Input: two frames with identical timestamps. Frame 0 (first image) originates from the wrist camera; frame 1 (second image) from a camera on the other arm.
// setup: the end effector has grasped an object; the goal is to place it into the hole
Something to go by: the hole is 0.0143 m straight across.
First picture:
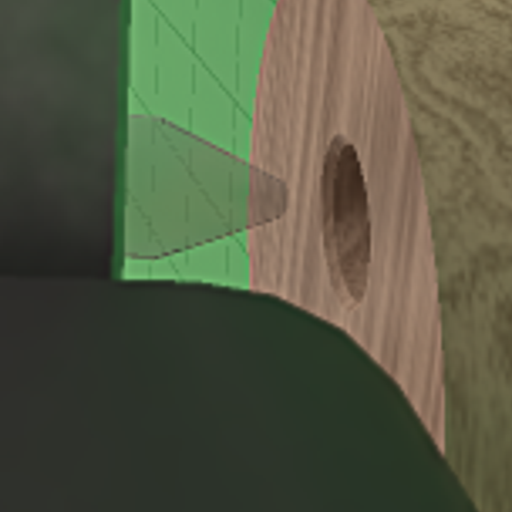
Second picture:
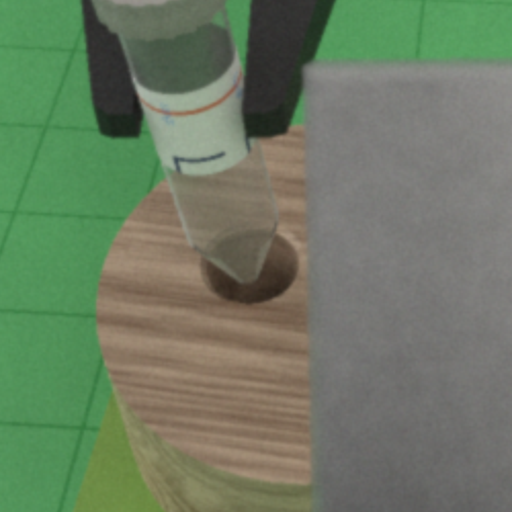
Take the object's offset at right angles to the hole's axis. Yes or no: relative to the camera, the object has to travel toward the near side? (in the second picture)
No

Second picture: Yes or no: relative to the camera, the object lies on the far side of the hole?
No

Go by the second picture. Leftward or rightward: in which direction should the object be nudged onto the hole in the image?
Rightward

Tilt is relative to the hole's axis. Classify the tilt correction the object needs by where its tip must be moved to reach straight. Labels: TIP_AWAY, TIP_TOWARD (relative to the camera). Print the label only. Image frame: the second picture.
TIP_AWAY

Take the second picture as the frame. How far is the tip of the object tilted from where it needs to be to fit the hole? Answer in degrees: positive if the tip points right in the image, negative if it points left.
+5°
